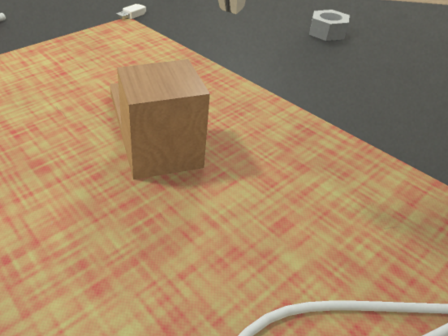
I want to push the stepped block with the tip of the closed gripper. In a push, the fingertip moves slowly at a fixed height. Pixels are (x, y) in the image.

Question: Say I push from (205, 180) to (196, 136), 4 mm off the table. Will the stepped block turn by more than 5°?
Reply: Yes

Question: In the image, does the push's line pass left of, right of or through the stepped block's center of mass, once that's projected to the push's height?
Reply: Right of it

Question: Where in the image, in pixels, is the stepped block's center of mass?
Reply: (157, 115)

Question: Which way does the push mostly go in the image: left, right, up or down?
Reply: up
